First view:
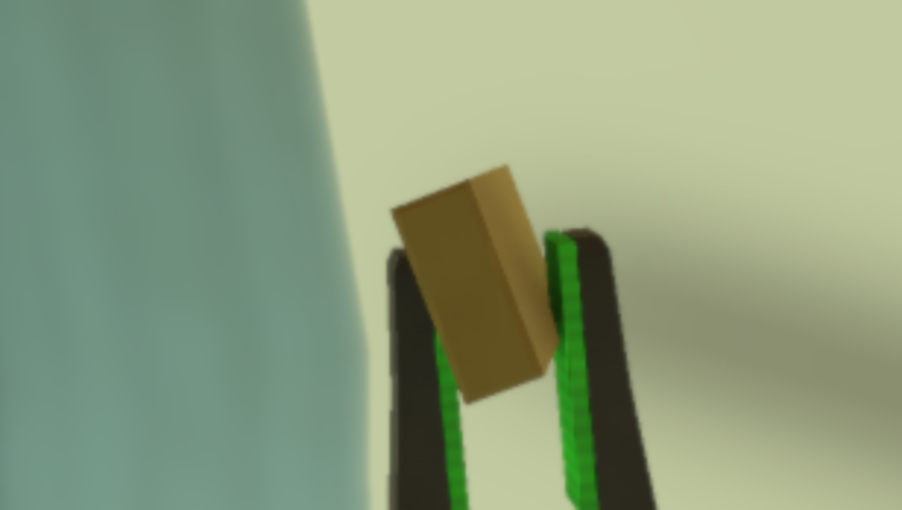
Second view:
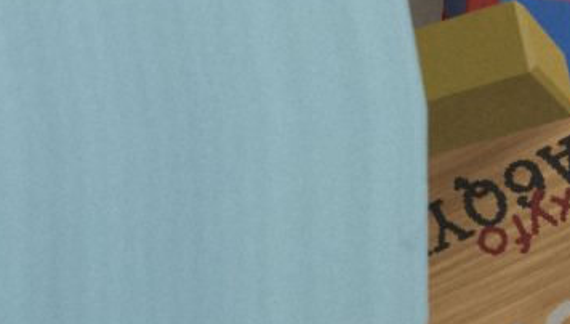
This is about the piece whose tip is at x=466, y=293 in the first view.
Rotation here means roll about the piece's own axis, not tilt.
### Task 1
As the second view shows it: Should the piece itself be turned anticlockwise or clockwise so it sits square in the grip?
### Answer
anticlockwise
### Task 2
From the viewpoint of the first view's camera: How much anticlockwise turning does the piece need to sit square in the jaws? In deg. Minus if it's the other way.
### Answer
-15
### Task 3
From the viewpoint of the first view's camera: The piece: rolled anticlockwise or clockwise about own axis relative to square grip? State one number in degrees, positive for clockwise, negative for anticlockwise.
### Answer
-15
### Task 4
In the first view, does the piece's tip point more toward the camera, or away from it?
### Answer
toward
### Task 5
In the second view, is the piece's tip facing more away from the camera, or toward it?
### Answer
away
